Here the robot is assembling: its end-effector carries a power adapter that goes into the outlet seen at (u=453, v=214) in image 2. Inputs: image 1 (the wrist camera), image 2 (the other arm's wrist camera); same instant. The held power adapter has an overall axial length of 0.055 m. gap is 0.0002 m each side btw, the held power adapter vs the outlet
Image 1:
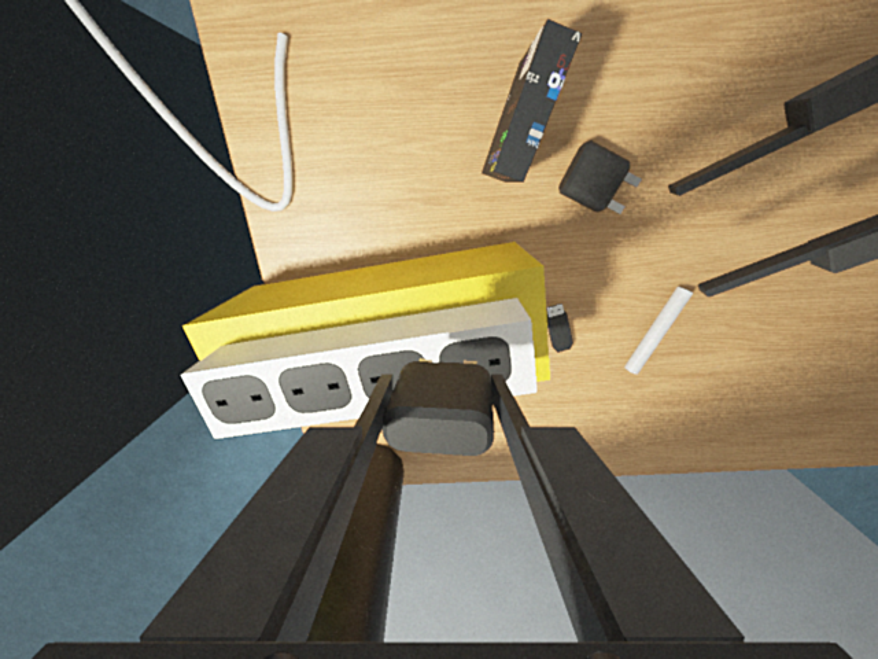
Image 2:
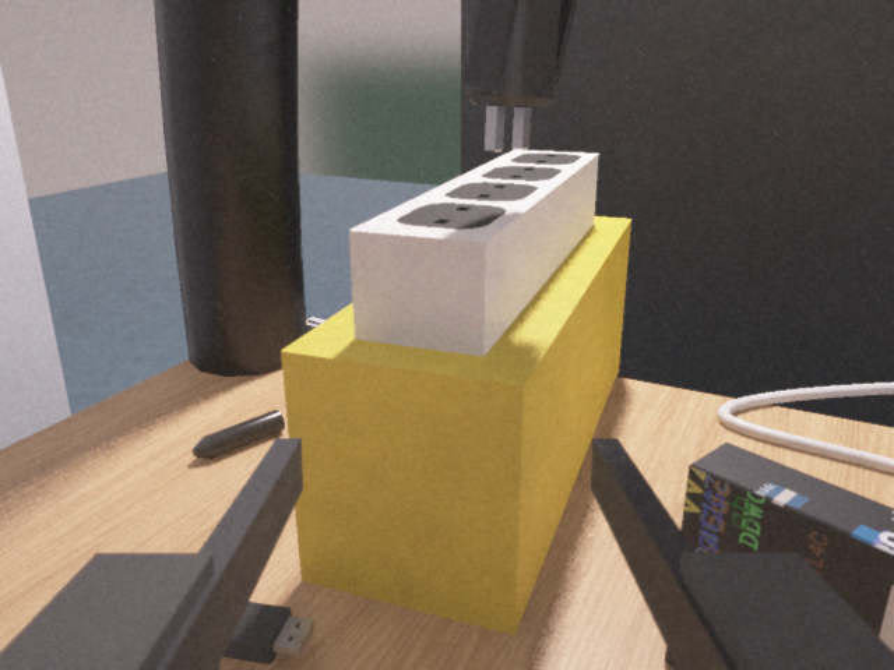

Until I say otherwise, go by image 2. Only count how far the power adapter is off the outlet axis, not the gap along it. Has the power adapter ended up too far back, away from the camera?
Yes
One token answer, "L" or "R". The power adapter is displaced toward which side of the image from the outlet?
R
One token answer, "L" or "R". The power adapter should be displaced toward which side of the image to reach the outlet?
L
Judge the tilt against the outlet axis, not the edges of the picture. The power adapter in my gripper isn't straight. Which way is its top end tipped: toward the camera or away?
Away from the camera.
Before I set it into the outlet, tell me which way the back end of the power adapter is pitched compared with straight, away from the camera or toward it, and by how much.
Away from the camera by 5°
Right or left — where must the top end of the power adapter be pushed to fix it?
It must be pushed to the left.
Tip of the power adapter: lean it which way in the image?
Right
